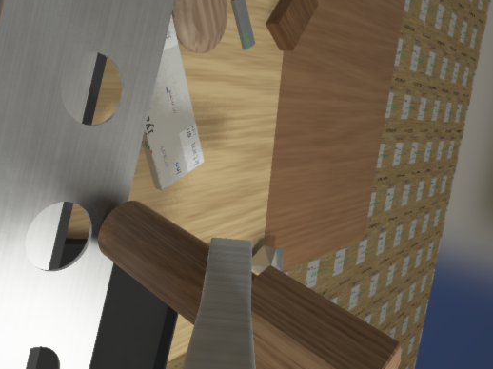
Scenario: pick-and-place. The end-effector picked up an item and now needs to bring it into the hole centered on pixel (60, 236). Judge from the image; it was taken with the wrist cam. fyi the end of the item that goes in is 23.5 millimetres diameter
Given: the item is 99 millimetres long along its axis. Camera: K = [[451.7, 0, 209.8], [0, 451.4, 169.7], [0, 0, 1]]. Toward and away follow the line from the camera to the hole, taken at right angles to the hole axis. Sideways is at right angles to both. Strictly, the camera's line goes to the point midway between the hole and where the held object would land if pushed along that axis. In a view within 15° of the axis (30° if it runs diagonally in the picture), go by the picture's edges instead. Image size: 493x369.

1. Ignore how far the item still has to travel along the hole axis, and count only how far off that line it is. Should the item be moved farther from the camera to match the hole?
No
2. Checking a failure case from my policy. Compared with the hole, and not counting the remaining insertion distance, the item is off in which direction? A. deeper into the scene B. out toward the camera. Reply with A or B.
A
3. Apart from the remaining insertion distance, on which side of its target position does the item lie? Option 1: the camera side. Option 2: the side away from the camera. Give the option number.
2
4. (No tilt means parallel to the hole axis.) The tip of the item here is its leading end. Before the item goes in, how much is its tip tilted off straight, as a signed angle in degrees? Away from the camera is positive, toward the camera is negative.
-7.9°
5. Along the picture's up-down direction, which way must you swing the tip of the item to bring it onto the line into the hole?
Downward
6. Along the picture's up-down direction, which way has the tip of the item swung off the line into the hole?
Upward
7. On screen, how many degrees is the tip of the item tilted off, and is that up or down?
7.1°, up
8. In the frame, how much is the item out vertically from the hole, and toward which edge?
12.6 mm, toward the top edge
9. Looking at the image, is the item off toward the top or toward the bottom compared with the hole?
It's off toward the top of the image.
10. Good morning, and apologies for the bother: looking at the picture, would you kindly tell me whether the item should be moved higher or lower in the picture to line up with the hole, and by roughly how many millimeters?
Lower, by 12.6 mm
